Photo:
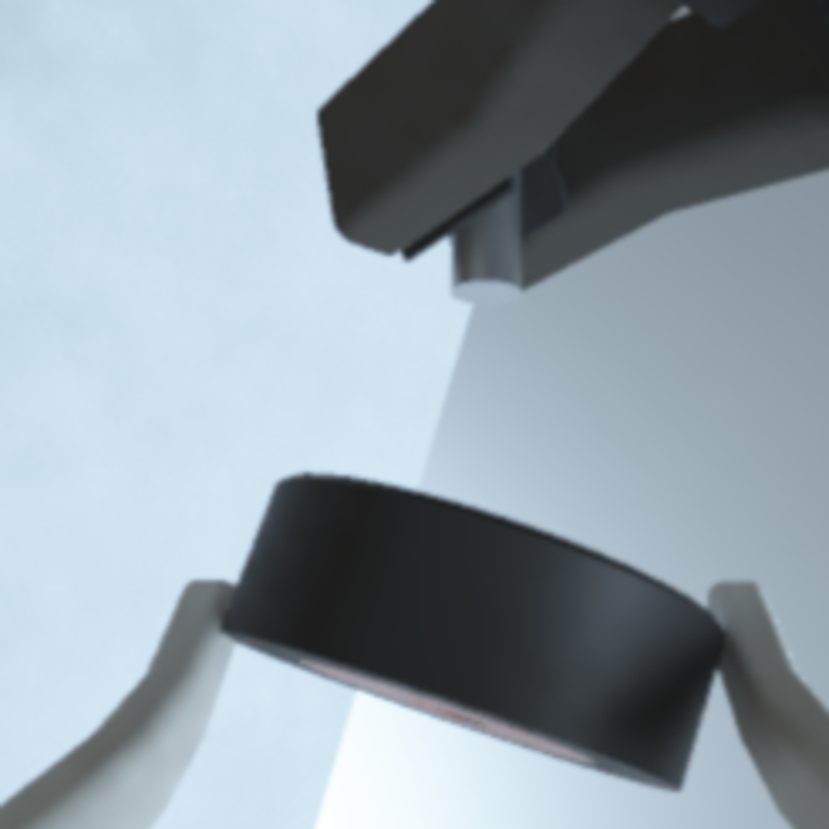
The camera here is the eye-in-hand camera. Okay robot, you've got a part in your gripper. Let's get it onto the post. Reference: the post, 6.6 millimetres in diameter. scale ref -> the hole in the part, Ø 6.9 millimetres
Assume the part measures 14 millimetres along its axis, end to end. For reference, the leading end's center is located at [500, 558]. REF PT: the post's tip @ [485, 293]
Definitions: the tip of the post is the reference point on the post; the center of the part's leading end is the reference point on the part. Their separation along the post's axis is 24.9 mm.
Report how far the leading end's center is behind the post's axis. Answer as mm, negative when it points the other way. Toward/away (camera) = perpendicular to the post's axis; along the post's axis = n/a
0.2

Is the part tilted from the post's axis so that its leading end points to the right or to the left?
Right

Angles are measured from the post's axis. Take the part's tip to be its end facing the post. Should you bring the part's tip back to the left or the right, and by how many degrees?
The left, 18.6°
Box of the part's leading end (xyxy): [278, 469, 726, 637]
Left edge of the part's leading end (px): [280, 485]
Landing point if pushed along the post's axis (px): [501, 294]
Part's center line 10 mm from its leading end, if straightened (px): [500, 672]
